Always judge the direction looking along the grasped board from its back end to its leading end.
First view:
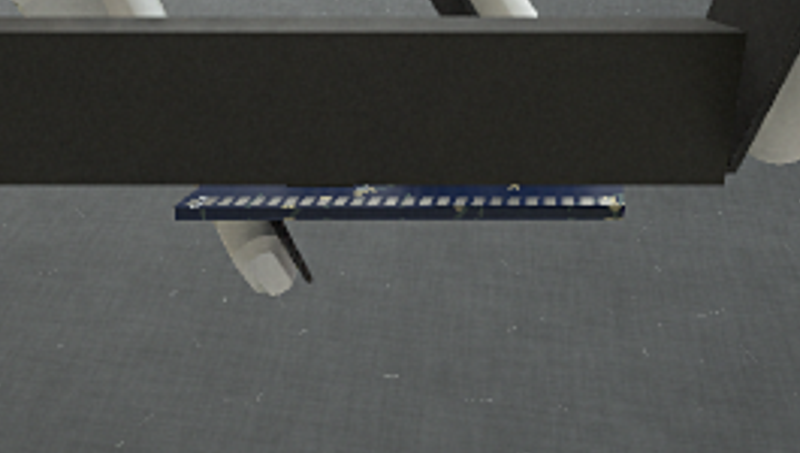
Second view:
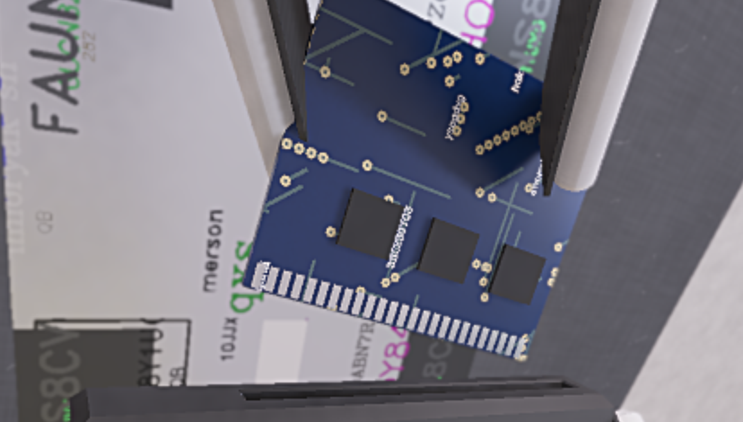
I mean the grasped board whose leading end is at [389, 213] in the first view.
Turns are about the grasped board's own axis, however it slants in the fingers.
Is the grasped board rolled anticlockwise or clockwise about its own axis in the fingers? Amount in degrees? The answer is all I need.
26 deg anticlockwise
